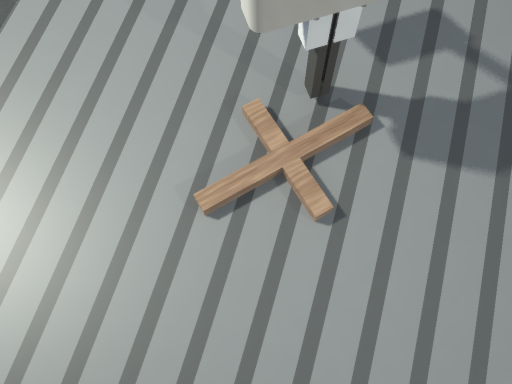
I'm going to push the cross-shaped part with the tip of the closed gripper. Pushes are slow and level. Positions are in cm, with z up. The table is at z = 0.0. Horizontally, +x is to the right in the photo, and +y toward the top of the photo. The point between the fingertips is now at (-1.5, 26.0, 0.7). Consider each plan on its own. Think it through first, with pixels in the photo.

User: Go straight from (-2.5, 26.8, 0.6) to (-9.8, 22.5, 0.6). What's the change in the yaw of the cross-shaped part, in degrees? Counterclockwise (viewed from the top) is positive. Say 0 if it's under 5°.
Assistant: Center of mass: (285, 157)
Path: (304, 82) to (223, 124)
Looking along the push, its line passes 5.5 cm right of the center of mass.
Pushing on the right turns it counterclockwise.
Answer: 32

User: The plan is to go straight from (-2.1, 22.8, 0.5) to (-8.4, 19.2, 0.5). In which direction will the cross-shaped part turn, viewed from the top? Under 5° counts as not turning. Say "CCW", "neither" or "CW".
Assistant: Center of mass: (285, 157)
Path: (310, 121) to (239, 159)
Looking along the push, its line passes 1.9 cm right of the center of mass.
Pushing on the right turns it counterclockwise.
Answer: CCW

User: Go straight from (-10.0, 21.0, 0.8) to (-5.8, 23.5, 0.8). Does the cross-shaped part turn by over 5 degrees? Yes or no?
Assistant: Center of mass: (285, 157)
Path: (221, 138) to (268, 113)
Looking along the push, its line passes 4.3 cm left of the center of mass.
Pushing on the left turns it clockwise.
Answer: Yes

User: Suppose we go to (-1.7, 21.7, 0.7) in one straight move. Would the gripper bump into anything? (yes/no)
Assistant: Path of the gripper's tip: (316, 89) to (316, 131)
Height above the table: 0.7 cm to 0.7 cm
After 3.1 cm, a finger hits the cross-shaped part at (329, 120).
Answer: yes

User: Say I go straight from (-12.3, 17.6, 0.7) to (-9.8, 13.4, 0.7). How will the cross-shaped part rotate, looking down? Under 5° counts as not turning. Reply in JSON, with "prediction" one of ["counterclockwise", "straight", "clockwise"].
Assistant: Center of mass: (285, 157)
Path: (192, 175) to (221, 223)
Looking along the push, its line passes 7.6 cm right of the center of mass.
Pushing on the right turns it counterclockwise.
Answer: {"prediction": "counterclockwise"}
